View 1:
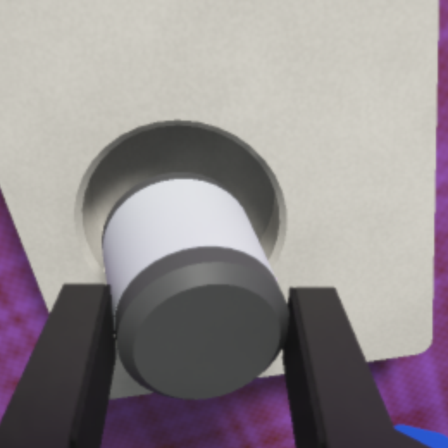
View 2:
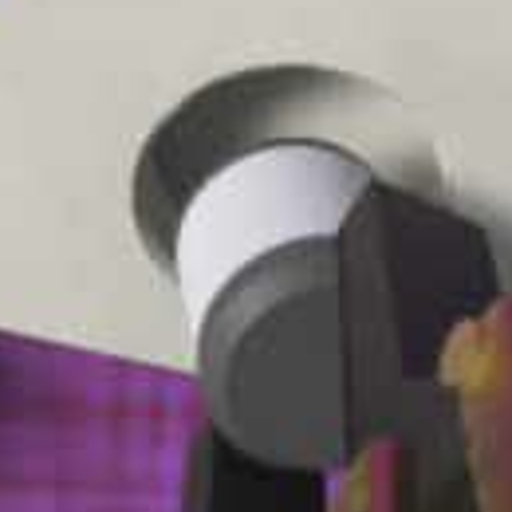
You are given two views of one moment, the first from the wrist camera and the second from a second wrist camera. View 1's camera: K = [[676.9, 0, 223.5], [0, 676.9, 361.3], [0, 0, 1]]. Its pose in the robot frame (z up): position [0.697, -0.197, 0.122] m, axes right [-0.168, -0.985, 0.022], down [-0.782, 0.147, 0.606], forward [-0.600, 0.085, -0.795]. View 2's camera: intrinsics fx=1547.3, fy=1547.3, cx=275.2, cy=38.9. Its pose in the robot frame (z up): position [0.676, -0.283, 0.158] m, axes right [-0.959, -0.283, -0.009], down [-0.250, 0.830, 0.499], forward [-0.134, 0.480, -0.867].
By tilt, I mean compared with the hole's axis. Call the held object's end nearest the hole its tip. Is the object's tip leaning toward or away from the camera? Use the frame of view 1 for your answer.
It's leaning toward the camera.
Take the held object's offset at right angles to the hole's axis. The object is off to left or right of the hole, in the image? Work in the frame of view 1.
Left
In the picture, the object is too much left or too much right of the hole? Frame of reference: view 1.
Too much left
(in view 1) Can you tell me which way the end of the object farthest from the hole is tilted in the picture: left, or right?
Right
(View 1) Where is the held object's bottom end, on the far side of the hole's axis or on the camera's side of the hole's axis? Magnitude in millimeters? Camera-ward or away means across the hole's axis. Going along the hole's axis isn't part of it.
camera's side, 0.5 mm
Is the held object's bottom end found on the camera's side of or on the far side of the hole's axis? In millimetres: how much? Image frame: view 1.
camera's side, 0.5 mm
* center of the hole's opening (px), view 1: (181, 227)
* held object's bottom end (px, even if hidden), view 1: (174, 234)
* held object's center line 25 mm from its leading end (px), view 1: (202, 326)
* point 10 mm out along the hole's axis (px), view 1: (179, 254)
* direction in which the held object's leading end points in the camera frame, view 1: [-0.21, -0.66, 0.72]
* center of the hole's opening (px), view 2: (292, 202)
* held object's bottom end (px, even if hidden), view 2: (283, 228)
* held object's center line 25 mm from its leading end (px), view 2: (323, 353)
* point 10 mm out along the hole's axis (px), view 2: (292, 256)
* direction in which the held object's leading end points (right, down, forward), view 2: [-0.15, -0.37, 0.92]
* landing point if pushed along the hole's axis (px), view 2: (283, 206)
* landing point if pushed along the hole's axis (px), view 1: (175, 223)
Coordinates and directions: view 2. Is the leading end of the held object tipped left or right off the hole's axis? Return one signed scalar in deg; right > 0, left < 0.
-9.2
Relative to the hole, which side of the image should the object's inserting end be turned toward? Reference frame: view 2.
Right
